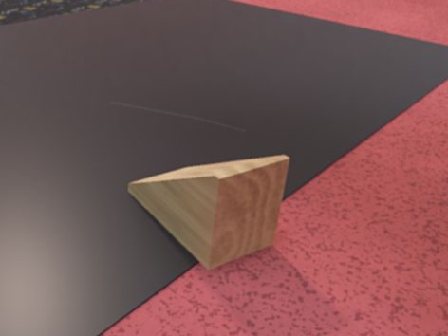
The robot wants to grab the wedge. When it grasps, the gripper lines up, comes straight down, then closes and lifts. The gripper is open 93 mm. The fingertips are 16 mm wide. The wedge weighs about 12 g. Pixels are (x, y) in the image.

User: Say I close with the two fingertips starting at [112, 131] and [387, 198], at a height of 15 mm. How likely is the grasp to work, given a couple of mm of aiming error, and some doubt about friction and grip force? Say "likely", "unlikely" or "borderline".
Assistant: unlikely
